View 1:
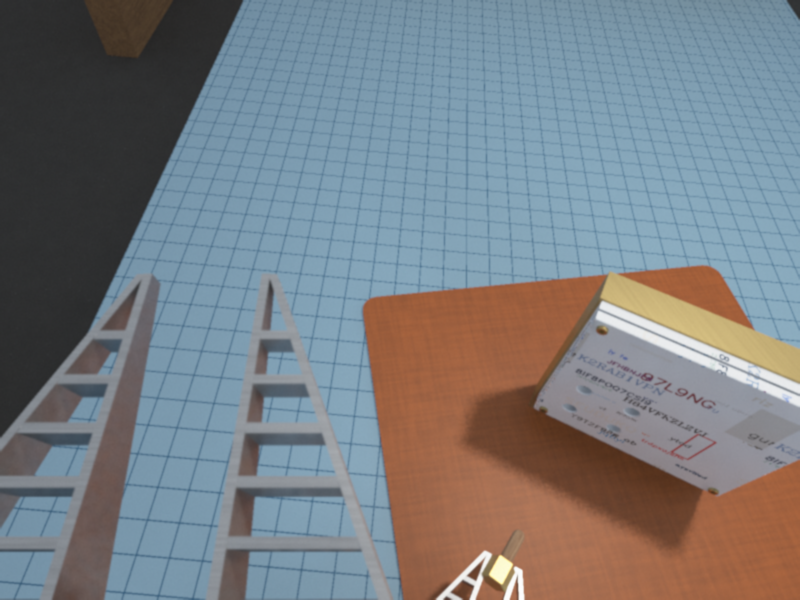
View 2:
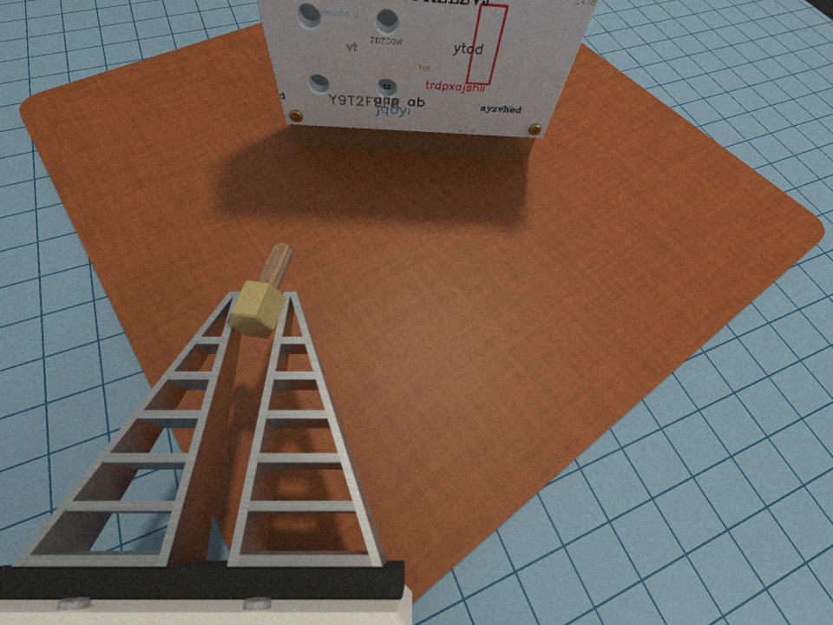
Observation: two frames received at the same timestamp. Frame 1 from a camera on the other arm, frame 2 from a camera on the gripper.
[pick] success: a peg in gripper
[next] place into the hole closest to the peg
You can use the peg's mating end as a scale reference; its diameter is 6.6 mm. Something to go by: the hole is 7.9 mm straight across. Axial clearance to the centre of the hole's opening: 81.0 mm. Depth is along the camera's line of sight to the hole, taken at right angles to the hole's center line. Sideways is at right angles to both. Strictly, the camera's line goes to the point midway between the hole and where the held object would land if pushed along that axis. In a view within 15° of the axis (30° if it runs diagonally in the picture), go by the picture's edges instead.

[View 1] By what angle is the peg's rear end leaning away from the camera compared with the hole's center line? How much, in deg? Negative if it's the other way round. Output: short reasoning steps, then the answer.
If it were straight, the peg would be seen about 74° from end-on
It's seen about 66° from end-on
Its rear end leans 74 - 66 = 8° towards the camera, so its tip points away from the camera
Answer: -8

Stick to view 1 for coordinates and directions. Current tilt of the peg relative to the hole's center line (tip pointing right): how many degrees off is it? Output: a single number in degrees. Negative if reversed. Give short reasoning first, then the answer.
Tip at (521, 531)
30 mm back along its center line: (494, 580)
If it were straight, that would be at (501, 587)
The difference has a component of 8.6 px left
At about 2.12 px/mm, that's 8.6 / 2.12 = 4.1 mm
Its rear end leans asin(4.1 / 30) = 8° that way, so its tip points right
Answer: 8

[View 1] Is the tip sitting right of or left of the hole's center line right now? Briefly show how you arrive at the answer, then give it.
Tip at (521, 531), hole at (569, 408)
Gap along the axis ≈ 81.0 mm
Pushed straight in, it lands at (565, 406)
Its miss has a component of 4.4 px left
Scale that way ≈ 1.73 px/mm
Offset = 4.4 / 1.73 = 2.5 mm
Answer: left
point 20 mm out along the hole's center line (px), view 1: (559, 435)
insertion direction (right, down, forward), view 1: [0.46, -0.72, 0.52]
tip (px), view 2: (285, 246)
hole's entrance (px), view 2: (319, 84)
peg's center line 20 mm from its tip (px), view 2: (263, 294)
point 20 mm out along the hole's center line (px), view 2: (313, 118)
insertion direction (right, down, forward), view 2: [0.00, -0.89, 0.45]
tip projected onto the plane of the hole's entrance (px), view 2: (312, 84)
